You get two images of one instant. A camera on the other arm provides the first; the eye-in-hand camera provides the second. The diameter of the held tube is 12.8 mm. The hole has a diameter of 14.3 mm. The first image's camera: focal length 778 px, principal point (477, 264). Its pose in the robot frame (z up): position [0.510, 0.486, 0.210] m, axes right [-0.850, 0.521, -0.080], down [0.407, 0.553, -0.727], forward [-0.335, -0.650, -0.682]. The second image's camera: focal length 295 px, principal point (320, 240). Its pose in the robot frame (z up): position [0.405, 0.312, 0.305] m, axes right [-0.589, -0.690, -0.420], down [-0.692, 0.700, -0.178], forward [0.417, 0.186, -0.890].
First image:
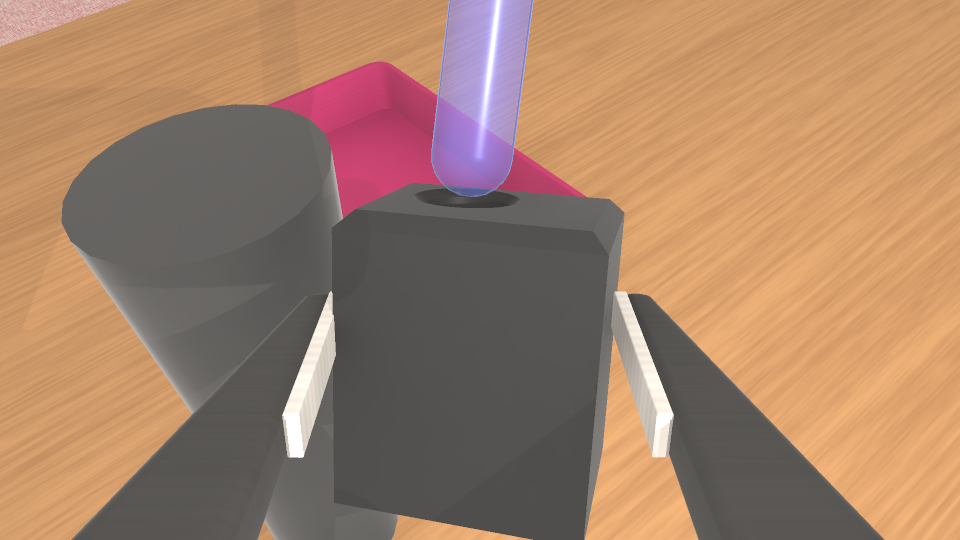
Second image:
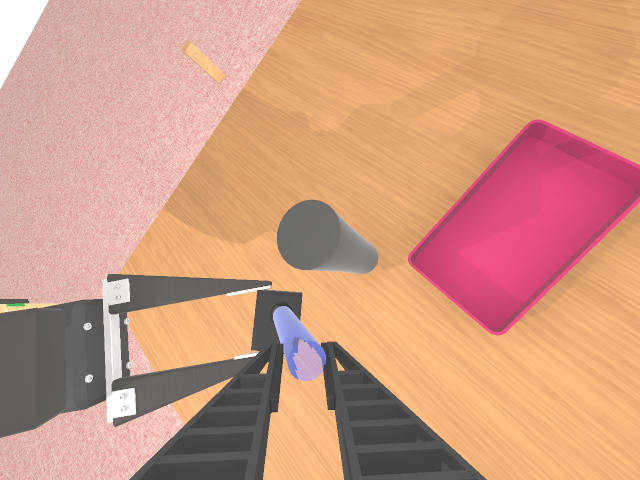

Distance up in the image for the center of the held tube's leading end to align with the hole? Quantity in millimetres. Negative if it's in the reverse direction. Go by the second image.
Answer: 0
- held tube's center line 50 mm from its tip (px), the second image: (290, 330)
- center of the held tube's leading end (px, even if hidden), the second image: (282, 314)
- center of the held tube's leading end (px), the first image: (466, 196)
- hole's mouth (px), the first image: (467, 197)
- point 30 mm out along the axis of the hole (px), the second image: (279, 319)
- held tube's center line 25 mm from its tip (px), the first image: (487, 33)
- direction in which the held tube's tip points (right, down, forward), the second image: [-0.21, 0.10, 0.97]
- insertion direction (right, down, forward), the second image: [-0.07, 0.16, 0.99]
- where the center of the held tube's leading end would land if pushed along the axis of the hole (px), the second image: (282, 314)
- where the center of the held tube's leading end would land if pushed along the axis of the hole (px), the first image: (466, 197)

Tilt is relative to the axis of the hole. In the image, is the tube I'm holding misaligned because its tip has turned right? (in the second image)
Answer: No

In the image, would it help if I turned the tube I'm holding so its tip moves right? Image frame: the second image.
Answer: Yes
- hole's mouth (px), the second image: (282, 314)

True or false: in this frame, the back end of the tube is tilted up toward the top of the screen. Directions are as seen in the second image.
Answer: False
